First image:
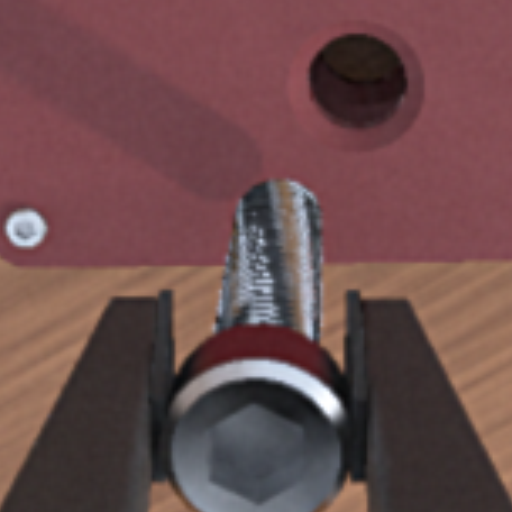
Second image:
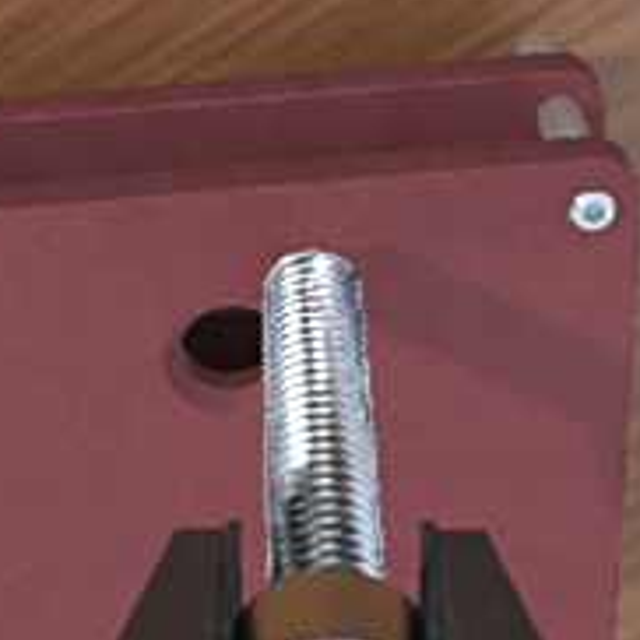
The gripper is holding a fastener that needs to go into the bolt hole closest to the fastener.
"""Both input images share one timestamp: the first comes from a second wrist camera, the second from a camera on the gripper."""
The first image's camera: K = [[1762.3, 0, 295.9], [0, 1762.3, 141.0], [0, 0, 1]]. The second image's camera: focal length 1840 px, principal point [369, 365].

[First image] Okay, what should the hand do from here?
Tilt the fastener's back end 3° to the left, pivoting on its leading end. Move the fastener 5.8 mm to the right and 14.8 mm nearer to the camera. Then slide it straight in.
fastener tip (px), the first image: [278, 219]
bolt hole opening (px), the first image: [356, 87]
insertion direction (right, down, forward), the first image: [0.07, -0.30, 0.95]
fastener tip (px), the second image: [312, 287]
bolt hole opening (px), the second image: [233, 359]
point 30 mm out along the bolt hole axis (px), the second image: [246, 549]
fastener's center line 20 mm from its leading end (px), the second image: [318, 414]
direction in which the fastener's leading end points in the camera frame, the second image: [-0.05, -0.62, 0.78]
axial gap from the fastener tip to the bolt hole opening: 6.6 mm
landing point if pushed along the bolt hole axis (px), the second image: [307, 251]
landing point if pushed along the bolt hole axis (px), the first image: [282, 199]

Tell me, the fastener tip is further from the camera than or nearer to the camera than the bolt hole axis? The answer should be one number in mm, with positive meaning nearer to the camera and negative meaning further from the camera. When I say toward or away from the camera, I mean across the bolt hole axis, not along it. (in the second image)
13.1
